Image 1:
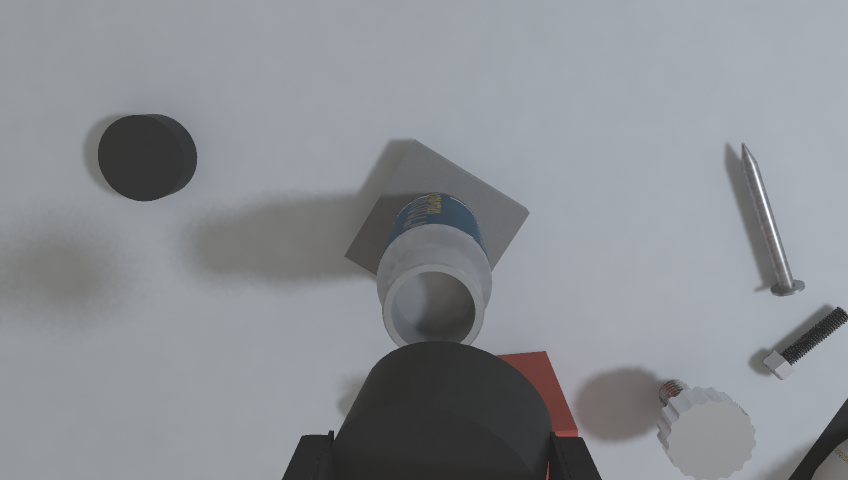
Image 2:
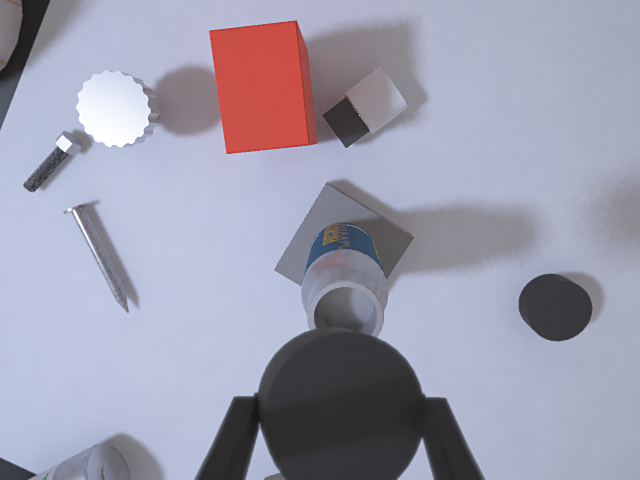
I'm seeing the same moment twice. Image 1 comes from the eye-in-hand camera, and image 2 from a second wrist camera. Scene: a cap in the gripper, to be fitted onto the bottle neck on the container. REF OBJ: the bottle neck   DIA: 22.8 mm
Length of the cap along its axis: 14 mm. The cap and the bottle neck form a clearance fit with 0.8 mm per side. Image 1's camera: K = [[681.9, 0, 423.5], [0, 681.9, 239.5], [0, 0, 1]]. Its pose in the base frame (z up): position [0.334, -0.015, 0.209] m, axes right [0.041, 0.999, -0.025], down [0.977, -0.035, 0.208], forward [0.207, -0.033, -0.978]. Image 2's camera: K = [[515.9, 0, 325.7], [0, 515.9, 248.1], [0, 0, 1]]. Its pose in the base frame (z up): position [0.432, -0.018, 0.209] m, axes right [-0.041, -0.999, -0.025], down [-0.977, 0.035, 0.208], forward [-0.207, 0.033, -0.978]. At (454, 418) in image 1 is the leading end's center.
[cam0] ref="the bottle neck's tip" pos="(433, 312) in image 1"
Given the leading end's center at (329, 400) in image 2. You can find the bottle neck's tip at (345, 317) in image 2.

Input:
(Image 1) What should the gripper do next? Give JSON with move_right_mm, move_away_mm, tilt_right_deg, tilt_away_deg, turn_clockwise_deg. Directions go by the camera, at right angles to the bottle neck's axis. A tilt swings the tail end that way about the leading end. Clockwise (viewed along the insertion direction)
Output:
{"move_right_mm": -3.7, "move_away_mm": -0.4, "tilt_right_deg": 14, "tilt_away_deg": -17, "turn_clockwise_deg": 0}
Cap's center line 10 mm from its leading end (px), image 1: (438, 469)
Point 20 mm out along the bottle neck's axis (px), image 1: (432, 344)
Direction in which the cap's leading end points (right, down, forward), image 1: [0.26, -0.47, 0.84]
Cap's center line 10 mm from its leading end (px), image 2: (342, 411)
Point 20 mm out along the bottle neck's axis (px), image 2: (346, 344)
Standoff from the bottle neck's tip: 49.9 mm
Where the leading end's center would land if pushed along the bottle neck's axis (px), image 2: (332, 316)
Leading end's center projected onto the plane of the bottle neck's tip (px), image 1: (450, 314)
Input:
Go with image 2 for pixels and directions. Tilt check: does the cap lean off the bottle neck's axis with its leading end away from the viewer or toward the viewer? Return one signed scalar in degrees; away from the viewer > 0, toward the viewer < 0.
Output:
17
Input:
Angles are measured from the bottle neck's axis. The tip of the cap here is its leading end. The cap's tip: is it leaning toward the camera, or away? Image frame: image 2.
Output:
away
